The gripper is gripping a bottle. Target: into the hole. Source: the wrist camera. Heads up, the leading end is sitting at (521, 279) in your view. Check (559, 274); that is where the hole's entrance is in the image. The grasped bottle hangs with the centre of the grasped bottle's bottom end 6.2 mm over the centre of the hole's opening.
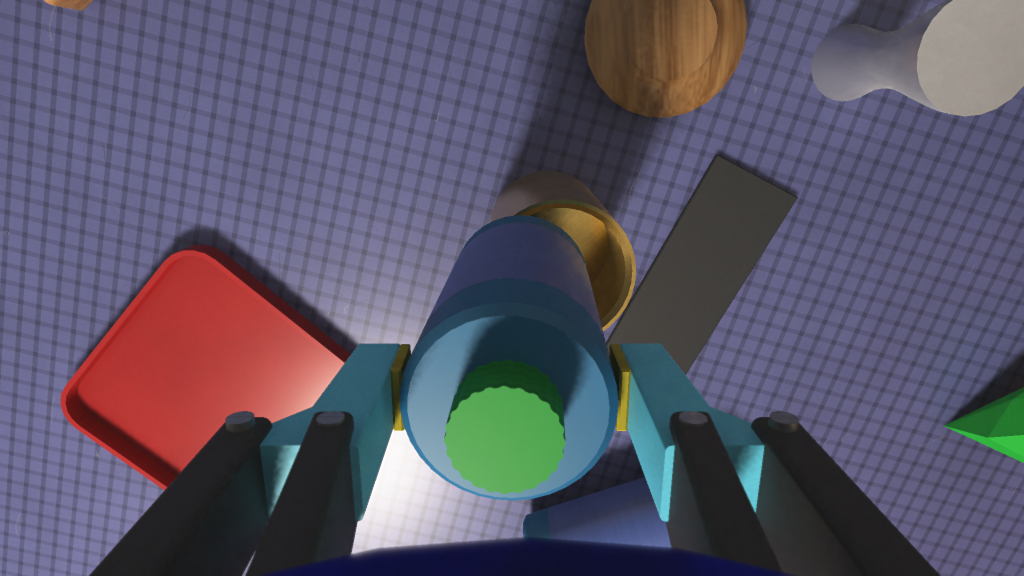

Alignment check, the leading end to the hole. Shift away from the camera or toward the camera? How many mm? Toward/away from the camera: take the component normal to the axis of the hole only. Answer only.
away, 3 mm

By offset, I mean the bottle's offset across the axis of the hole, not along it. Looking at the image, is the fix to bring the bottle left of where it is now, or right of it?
The fix is to bring it right.

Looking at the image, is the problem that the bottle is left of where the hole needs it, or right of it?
It's left of it.
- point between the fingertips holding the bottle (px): (510, 372)
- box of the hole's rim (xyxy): [493, 209, 626, 336]
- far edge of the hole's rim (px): (570, 335)
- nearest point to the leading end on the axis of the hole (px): (561, 279)
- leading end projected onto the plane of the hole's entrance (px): (520, 274)
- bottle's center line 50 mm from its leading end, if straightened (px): (525, 330)
